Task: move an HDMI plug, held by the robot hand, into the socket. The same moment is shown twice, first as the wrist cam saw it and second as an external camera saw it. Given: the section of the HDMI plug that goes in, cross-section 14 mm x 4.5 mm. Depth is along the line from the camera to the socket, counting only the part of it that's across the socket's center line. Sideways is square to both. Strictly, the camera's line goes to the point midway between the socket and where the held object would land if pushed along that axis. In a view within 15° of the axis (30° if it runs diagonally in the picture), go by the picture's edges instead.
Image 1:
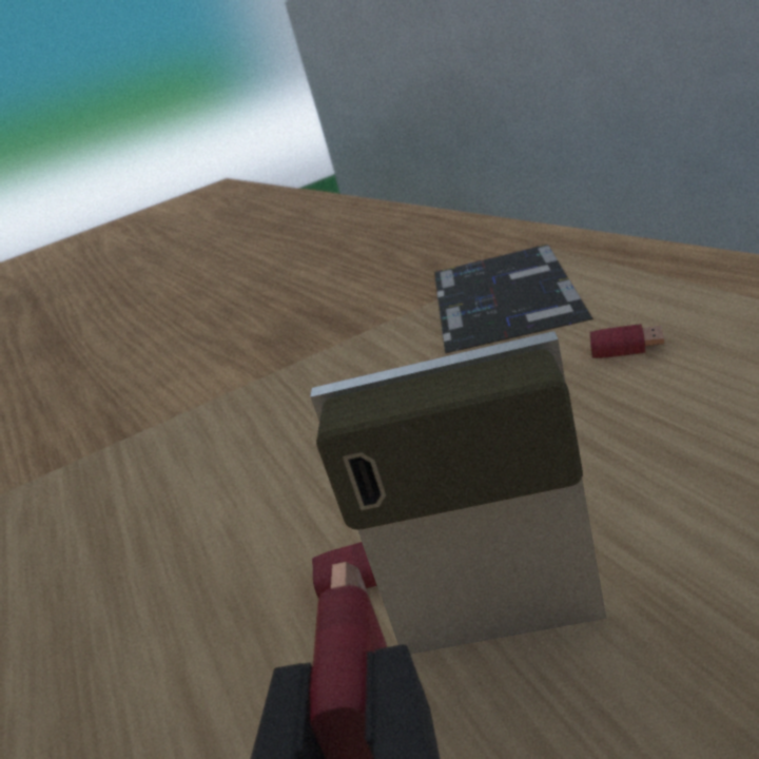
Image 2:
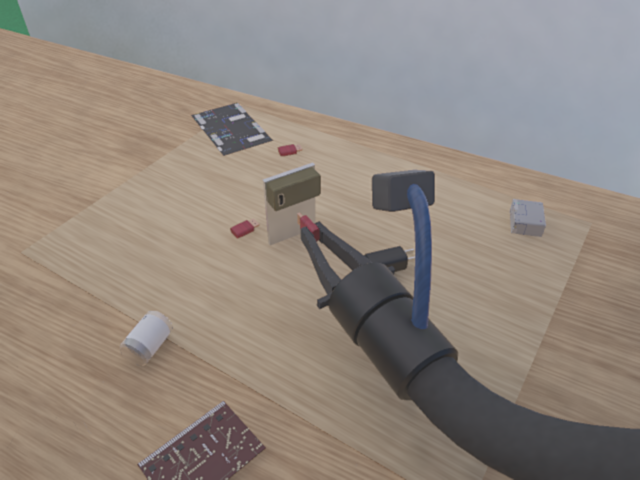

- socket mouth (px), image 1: (366, 480)
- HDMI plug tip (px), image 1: (353, 587)
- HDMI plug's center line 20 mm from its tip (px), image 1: (351, 671)
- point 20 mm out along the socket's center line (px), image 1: (363, 532)
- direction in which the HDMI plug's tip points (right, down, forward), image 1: [-0.01, -0.47, 0.88]
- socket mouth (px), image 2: (281, 199)
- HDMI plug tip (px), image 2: (299, 217)
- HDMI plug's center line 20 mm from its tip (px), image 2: (308, 228)
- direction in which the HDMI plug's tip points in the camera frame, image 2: [-0.53, -0.59, 0.61]
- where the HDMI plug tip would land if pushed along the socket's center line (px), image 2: (281, 196)
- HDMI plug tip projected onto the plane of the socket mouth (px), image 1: (361, 467)
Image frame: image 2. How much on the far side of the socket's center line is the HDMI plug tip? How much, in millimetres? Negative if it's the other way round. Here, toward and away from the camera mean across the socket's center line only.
-3.6
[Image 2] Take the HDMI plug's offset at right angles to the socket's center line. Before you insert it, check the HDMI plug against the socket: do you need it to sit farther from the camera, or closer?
Farther
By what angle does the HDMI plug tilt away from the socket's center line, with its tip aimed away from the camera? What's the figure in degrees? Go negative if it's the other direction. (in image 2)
-2
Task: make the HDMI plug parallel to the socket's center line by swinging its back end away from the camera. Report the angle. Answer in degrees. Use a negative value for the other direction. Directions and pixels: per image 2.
-2
